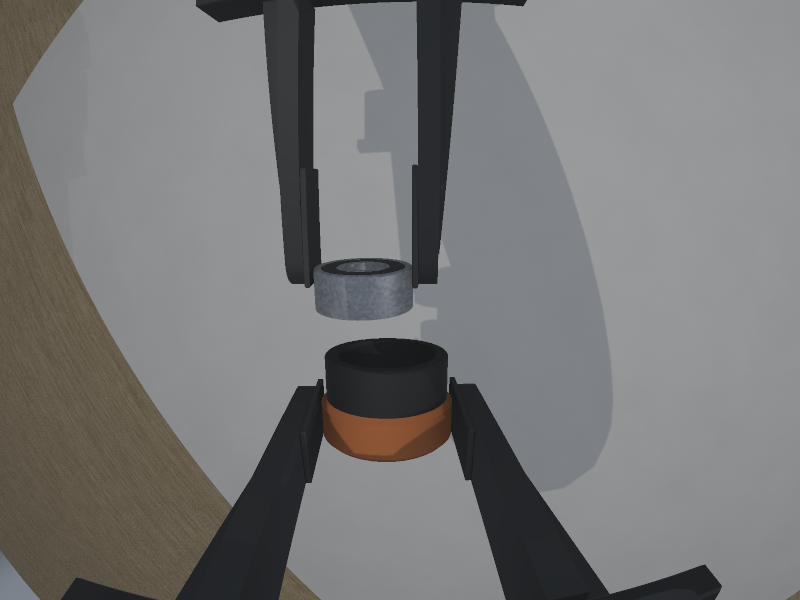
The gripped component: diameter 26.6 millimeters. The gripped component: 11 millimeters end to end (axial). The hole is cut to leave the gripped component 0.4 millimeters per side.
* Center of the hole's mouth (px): (386, 352)
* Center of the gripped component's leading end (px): (364, 305)
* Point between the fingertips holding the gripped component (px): (363, 282)
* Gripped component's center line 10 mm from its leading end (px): (363, 269)
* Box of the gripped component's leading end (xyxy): [315, 293, 412, 320]
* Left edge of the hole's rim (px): (335, 353)
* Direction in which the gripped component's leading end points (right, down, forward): [0.01, 0.96, 0.27]
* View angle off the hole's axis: 74 degrees
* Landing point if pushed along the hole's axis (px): (364, 348)

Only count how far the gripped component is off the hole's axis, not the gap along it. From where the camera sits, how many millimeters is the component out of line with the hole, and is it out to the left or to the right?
5.8 mm, to the left

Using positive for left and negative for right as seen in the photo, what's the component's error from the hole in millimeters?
+5.8 mm

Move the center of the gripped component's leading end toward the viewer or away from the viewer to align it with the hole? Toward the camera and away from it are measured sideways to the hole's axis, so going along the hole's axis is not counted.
Toward

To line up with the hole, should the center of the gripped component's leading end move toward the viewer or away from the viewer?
Toward

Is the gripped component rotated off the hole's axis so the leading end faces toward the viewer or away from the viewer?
Away

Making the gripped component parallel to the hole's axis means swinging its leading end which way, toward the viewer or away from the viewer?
Toward
